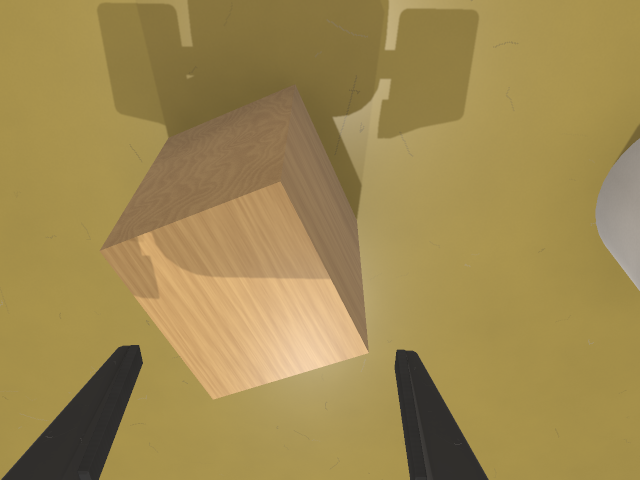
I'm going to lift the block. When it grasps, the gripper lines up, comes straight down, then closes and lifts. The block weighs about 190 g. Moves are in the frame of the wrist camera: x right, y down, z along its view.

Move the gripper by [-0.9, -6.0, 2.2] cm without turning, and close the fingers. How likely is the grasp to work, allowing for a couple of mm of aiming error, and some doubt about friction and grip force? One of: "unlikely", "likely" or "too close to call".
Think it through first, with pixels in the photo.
Open fingertips: [135, 145] and [356, 149]
Their height above the table: 5.4 cm
Way in: clear.
The fingers overlap it by 2.9 cm from their tips.
They only catch its edge, so the first finger pushes it aside.
Answer: unlikely

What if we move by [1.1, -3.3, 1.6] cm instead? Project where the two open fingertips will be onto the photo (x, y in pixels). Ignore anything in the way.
[193, 232] and [423, 236]

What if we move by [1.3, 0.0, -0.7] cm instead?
[183, 358] and [449, 363]
